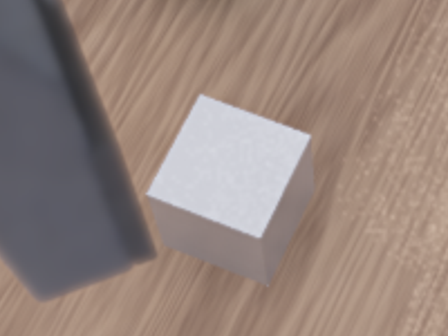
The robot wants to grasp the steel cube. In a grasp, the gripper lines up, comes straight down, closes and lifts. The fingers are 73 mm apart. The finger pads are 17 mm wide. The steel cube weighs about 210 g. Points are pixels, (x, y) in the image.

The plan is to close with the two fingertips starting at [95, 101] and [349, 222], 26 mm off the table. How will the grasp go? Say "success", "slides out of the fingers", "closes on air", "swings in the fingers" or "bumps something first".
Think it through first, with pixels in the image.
Way in: clear.
The fingers overlap it by 4 mm from their tips.
Width at the pads: 30 mm
Once gripped, the pads press on it head-on.
Weight: about 210 g
Center of mass: [234, 192], 2 mm horizontally from the middle of where it's gripped
The pads can hold that.
Answer: success
